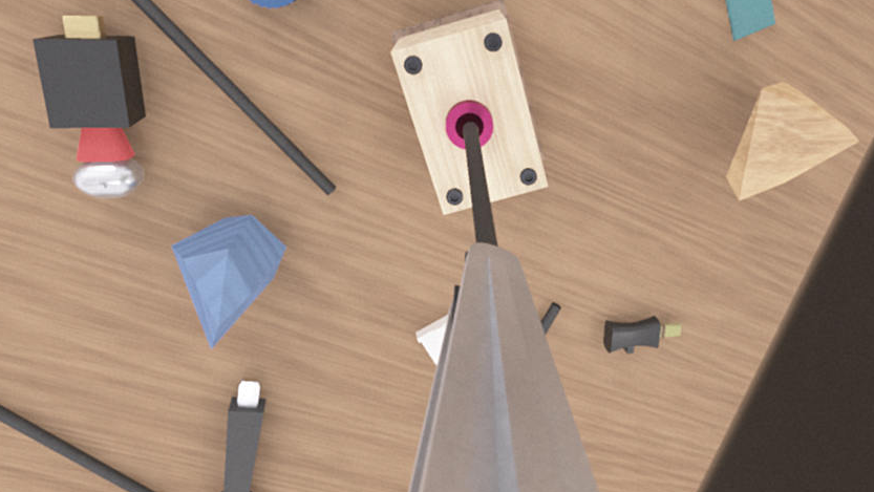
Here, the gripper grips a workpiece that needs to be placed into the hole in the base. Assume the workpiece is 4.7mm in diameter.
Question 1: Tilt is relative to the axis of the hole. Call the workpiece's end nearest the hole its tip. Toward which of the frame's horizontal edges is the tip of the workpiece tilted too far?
Toward the top edge

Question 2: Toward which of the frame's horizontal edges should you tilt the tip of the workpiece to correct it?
Toward the bottom edge

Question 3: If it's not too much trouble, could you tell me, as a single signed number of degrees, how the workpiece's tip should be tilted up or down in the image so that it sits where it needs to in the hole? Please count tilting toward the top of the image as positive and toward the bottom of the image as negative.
-7°

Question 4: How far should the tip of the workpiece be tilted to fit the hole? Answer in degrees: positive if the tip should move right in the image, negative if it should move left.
+2°

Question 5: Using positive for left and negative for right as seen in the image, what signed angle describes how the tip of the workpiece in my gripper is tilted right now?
2°
